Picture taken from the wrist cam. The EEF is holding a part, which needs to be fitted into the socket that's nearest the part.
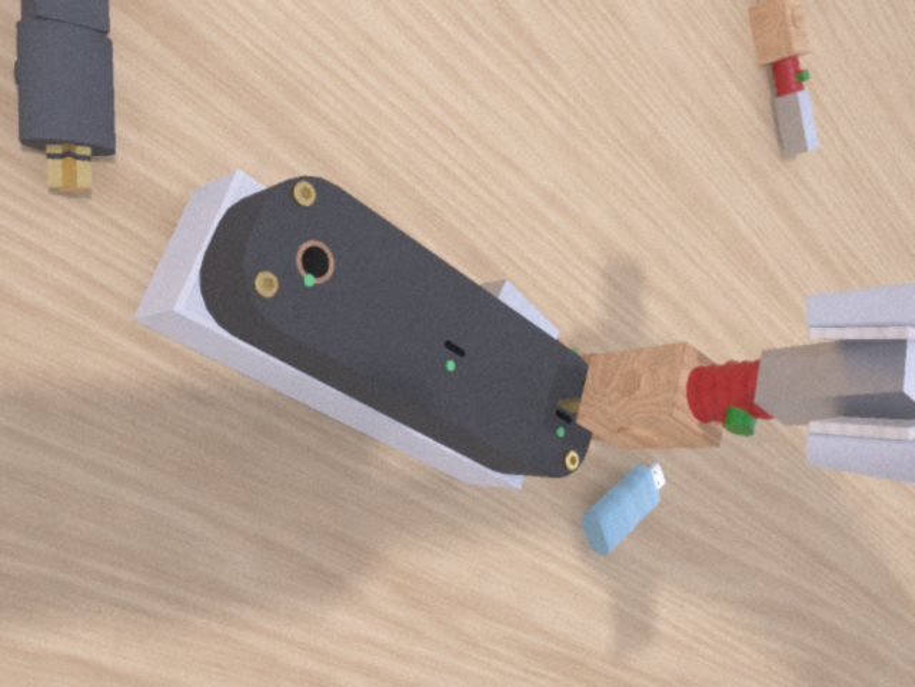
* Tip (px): (564, 406)
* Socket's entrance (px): (563, 416)
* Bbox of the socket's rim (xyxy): [555, 409, 572, 423]
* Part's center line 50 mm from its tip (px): (780, 387)
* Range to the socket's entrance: 18.3 cm
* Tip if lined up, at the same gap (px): (574, 416)
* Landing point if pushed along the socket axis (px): (554, 406)

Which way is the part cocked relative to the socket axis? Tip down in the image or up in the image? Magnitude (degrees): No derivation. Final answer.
Down, 4°

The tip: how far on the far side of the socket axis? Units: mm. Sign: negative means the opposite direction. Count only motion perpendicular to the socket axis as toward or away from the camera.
-3.0

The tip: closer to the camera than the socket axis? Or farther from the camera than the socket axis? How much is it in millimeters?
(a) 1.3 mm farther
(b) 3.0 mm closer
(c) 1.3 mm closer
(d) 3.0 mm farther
b

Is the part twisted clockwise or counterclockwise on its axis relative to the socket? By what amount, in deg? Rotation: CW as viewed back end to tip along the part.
Clockwise, 1°

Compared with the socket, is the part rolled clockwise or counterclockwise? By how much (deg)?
Clockwise, 1°

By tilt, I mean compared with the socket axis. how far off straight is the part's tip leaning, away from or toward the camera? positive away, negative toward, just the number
+2°

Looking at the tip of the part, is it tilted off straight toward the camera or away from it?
Away

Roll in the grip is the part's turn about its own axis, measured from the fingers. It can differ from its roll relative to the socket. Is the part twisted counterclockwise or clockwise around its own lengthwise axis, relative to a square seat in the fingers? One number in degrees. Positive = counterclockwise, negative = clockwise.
-26
